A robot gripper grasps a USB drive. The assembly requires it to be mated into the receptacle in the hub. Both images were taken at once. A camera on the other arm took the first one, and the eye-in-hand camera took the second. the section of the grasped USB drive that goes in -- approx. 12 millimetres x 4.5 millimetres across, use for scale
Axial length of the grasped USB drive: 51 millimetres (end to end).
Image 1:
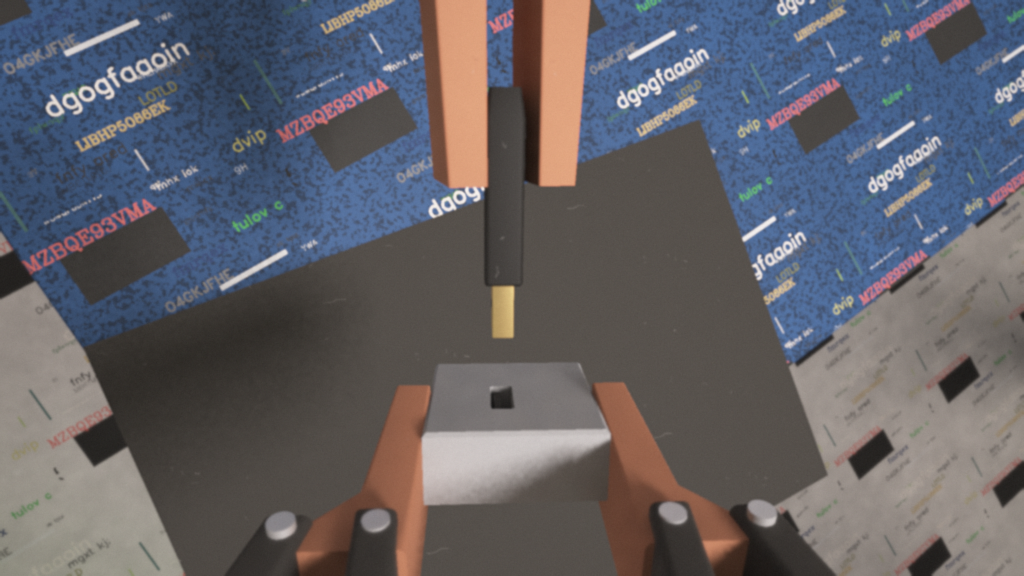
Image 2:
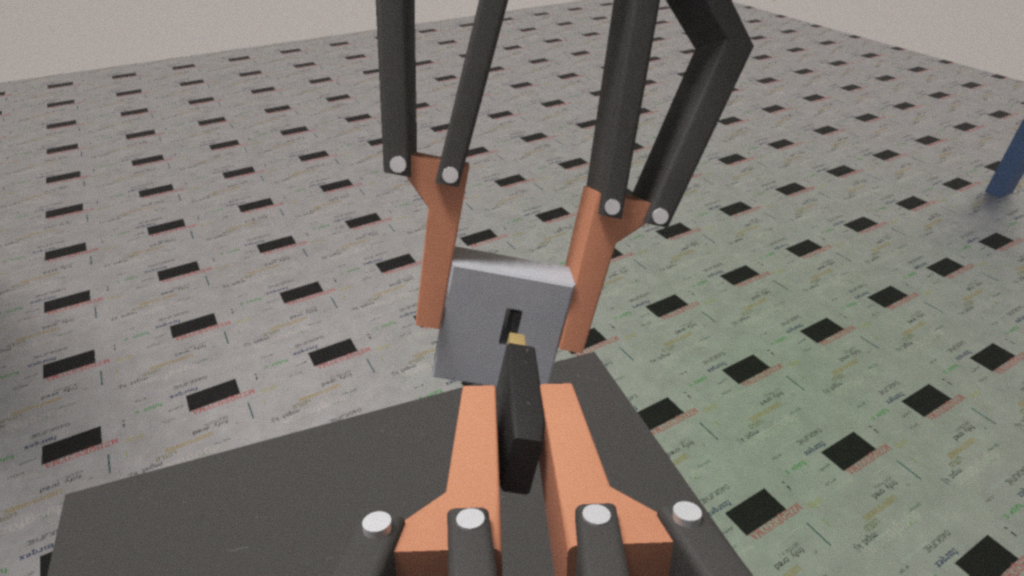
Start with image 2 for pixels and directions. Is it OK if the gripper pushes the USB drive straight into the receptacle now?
Yes. It's lined up and straight, so slide it straight in.

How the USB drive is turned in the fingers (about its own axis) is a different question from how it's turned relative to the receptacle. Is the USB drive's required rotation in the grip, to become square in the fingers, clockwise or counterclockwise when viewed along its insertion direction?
Counterclockwise

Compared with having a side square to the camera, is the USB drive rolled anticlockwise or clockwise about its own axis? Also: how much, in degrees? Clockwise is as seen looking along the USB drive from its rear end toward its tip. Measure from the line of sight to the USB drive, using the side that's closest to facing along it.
16° clockwise
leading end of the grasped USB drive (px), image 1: (501, 330)
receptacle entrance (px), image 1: (501, 397)
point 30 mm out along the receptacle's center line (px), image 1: (502, 269)
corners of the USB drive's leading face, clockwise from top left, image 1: (491, 322), (510, 322), (513, 338), (492, 338)
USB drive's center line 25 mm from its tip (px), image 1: (502, 218)
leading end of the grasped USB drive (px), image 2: (513, 351)
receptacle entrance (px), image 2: (510, 327)
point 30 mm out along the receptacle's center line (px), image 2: (514, 376)
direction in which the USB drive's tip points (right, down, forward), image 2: [-0.03, -0.38, 0.92]
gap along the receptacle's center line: 0.0162 m
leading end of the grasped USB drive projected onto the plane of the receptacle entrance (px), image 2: (510, 326)
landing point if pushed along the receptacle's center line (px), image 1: (501, 397)
